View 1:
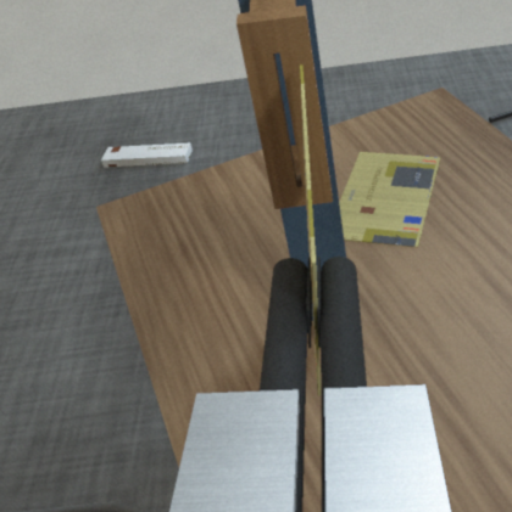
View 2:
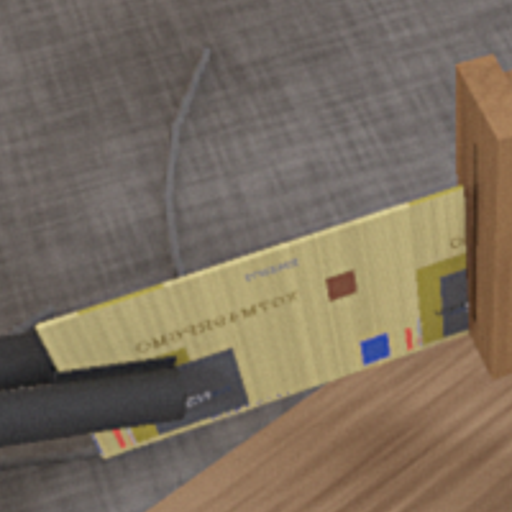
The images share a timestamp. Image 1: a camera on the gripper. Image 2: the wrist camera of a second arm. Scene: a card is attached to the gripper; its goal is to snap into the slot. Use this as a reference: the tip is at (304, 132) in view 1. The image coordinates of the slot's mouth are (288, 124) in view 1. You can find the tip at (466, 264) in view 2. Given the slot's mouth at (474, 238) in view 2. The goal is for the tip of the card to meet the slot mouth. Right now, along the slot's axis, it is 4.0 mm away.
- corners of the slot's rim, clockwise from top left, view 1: (272, 54), (279, 53), (302, 186), (296, 187)
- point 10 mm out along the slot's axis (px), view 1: (289, 140)
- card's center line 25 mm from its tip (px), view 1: (307, 179)
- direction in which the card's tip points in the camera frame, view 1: [-0.09, -0.64, 0.76]
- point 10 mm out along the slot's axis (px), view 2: (430, 251)
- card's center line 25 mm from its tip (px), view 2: (354, 302)
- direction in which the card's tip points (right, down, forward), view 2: [0.94, -0.33, 0.13]
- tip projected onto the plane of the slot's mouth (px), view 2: (483, 259)
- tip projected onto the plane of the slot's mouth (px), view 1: (303, 126)
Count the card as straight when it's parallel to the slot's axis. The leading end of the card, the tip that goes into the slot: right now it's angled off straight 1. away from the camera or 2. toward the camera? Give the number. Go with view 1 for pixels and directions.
2
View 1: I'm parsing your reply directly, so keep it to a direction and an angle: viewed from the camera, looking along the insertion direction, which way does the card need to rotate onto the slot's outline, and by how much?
counterclockwise 5°
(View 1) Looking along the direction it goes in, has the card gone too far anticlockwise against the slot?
No
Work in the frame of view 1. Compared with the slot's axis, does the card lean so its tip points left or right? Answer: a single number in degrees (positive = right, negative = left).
0
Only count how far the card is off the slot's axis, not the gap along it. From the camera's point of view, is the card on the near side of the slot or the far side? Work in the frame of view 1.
The far side.
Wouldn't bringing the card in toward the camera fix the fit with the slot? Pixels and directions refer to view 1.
Yes
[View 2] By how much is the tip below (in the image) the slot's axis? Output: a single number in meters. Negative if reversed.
0.0048
